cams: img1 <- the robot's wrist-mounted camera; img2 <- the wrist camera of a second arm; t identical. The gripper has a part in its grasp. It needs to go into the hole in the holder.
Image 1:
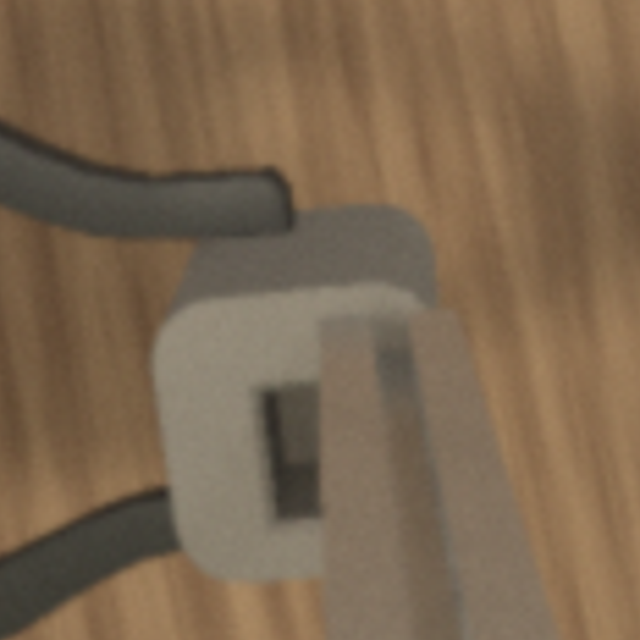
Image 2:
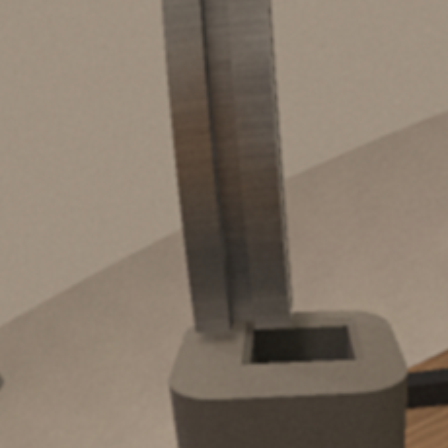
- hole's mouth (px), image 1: (337, 454)
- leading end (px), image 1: (391, 379)
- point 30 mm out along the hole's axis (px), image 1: (329, 560)
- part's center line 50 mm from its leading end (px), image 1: (415, 536)
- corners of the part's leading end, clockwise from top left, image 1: (318, 317), (456, 308), (462, 439), (328, 449)
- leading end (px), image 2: (247, 315)
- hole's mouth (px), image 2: (301, 338)
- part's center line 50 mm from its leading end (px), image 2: (220, 8)
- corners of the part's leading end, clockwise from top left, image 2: (209, 305), (293, 299), (290, 326), (195, 333)
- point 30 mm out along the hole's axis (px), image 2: (295, 146)
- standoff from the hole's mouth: 1.9 mm
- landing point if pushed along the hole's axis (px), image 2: (247, 325)
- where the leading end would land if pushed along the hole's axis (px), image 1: (391, 374)
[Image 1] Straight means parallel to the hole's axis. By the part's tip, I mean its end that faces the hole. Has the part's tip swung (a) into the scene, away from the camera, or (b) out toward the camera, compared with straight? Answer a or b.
a
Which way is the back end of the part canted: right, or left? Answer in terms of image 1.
It's canted right.
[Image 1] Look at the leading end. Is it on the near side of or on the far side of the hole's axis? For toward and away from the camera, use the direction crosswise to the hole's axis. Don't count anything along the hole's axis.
near side
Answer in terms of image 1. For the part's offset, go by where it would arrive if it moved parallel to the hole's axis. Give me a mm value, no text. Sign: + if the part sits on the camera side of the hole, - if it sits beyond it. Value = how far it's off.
9.7
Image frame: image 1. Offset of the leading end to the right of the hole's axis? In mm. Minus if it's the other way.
5.5
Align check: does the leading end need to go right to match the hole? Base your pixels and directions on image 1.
no
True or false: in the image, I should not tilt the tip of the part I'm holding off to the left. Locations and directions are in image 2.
False
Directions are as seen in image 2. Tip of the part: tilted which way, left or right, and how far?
2° to the right
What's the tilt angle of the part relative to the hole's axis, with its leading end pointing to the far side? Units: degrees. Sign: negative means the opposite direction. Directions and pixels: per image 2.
-3
